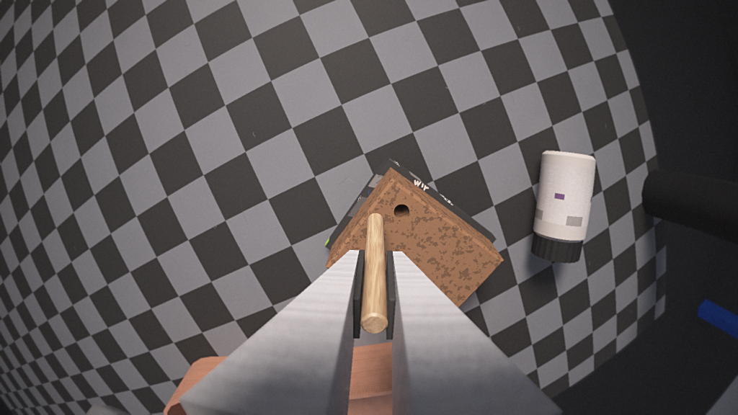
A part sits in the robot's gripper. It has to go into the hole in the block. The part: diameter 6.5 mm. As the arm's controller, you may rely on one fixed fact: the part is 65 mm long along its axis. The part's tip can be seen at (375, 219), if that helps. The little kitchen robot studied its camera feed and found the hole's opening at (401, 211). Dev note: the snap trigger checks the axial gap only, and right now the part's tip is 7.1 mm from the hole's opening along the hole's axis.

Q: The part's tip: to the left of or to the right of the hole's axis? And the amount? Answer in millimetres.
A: 11.4 mm left
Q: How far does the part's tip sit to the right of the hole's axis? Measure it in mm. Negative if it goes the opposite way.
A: -11.4
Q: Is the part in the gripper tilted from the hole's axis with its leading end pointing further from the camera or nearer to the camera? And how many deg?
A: 1.1° nearer
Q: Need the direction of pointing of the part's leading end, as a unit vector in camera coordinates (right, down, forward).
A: [0.02, -0.34, 0.94]
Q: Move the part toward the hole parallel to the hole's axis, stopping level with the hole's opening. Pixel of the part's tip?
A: (375, 214)
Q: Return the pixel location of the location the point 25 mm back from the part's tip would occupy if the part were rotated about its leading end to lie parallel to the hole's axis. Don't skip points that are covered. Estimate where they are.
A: (374, 246)
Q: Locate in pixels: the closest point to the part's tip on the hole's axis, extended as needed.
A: (402, 217)
